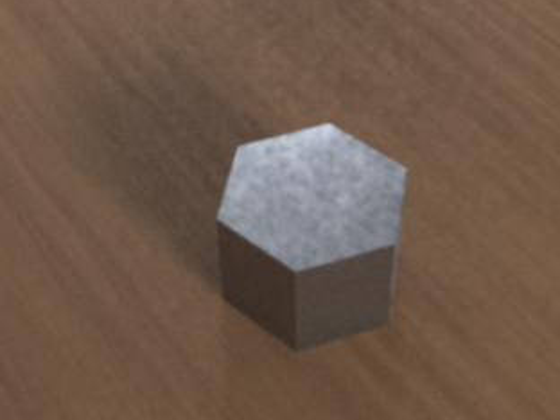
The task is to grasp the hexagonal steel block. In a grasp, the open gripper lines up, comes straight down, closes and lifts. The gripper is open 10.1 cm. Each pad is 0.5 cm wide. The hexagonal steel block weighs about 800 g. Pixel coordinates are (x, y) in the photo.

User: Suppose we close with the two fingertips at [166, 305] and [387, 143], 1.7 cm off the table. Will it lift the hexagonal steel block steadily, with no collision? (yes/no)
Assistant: yes
